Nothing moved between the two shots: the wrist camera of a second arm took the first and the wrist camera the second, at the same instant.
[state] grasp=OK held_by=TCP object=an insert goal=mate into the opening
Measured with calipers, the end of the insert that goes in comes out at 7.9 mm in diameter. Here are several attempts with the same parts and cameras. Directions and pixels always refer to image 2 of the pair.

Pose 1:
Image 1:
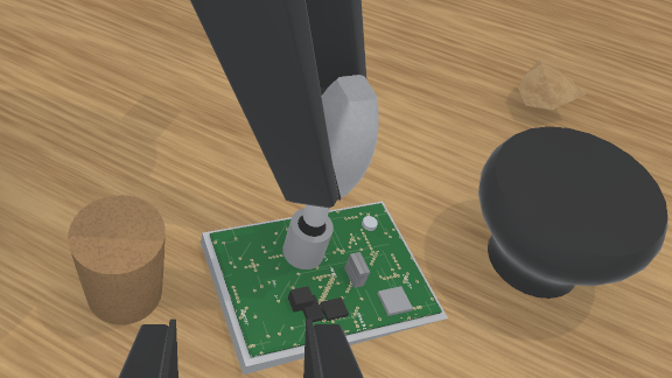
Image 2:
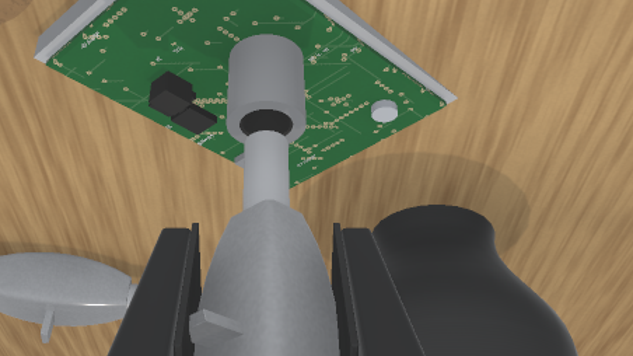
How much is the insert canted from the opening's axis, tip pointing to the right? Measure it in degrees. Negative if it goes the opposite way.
0

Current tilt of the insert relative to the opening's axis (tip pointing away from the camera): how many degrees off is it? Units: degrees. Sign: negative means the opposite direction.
0

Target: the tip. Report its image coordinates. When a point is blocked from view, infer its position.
(266, 142)

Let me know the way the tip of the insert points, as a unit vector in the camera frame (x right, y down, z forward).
[0.00, -0.73, 0.68]

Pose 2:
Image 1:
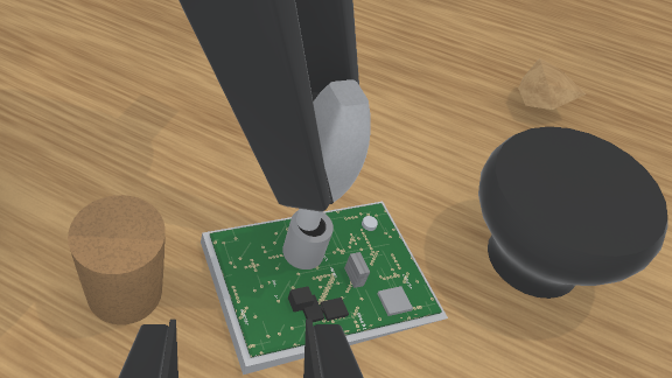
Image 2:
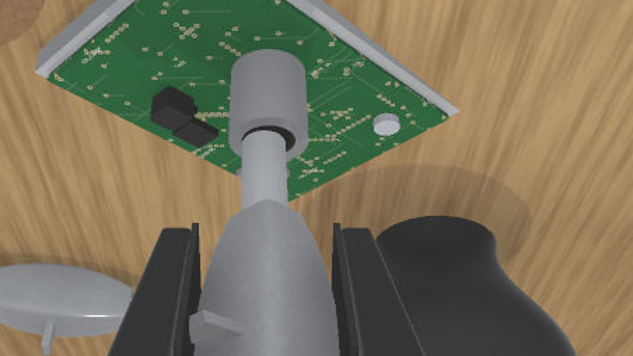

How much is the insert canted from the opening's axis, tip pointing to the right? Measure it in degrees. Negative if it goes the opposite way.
0

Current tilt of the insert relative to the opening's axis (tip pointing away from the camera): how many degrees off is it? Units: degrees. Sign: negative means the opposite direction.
0

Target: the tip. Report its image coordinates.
(263, 142)

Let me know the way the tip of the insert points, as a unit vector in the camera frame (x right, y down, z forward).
[-0.01, -0.73, 0.68]

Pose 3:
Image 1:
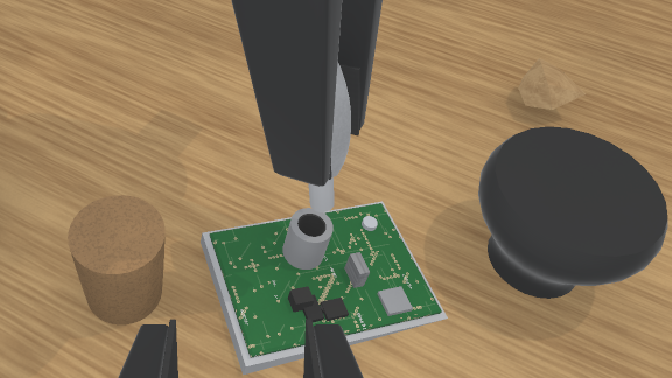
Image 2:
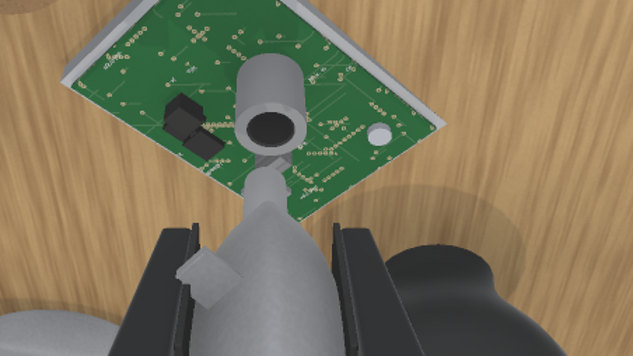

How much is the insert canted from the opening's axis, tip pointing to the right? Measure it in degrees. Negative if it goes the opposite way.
0

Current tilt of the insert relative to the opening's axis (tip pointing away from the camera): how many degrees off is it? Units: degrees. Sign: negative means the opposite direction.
+16

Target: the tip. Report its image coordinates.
(265, 184)

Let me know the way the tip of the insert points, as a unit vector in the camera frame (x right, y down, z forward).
[-0.01, -0.34, 0.94]
